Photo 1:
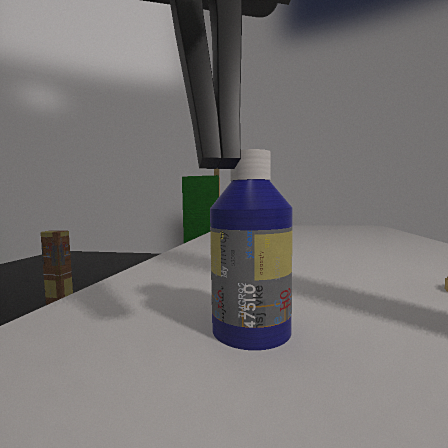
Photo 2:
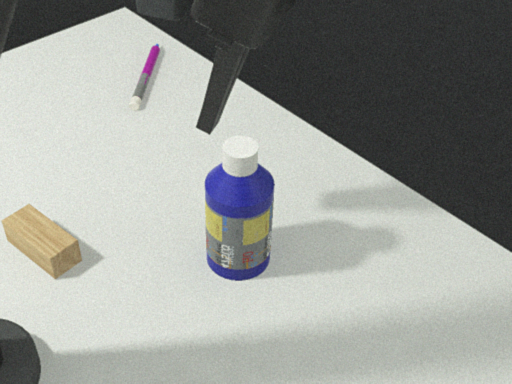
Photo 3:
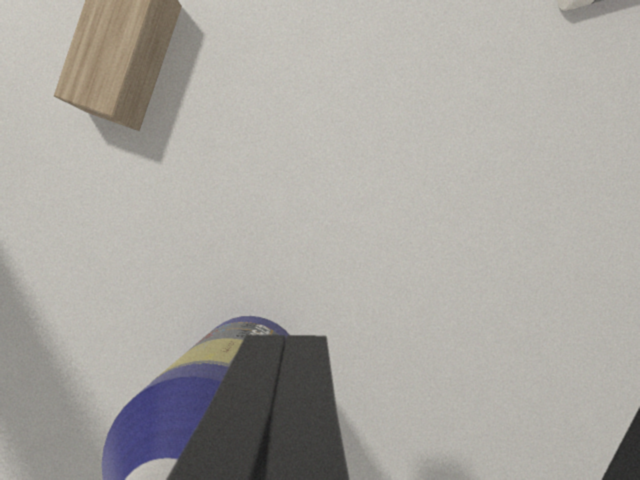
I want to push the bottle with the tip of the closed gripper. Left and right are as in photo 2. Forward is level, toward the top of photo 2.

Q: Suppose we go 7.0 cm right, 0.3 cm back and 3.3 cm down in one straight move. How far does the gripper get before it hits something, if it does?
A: All the way
